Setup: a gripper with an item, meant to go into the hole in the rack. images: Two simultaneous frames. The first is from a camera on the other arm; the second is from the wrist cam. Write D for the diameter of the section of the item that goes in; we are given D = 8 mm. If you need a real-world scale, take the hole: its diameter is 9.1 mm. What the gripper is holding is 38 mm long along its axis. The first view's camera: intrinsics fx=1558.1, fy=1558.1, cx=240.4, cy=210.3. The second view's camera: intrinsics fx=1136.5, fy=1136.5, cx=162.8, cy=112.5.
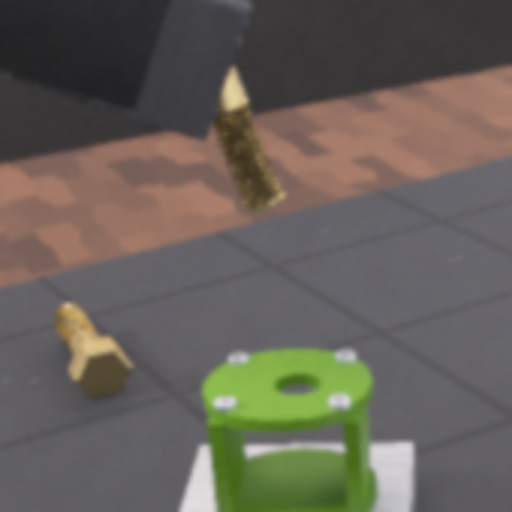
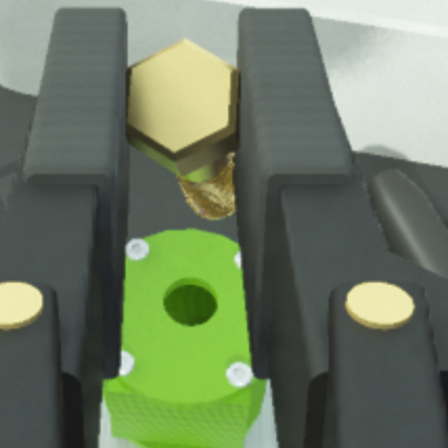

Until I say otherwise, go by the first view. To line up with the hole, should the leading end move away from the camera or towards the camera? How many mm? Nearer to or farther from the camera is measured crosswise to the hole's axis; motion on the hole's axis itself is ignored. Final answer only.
away, 3 mm
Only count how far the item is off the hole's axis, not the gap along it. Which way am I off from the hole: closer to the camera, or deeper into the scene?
Closer to the camera.
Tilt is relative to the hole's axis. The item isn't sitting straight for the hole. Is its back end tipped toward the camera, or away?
Away
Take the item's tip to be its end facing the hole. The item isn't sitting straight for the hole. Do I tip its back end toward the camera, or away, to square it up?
Toward
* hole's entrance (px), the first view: [297, 384]
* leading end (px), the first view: [265, 204]
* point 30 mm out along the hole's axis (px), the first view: [285, 235]
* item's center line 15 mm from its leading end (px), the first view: [233, 126]
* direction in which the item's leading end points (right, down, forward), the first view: [0.37, 0.91, 0.16]
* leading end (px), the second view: [215, 193]
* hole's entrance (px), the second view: [190, 301]
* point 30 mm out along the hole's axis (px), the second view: [194, 202]
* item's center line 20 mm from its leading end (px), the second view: [198, 147]
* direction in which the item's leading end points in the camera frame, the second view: [0.15, 0.34, 0.93]
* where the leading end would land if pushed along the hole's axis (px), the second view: [207, 318]
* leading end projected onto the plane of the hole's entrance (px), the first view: [280, 391]
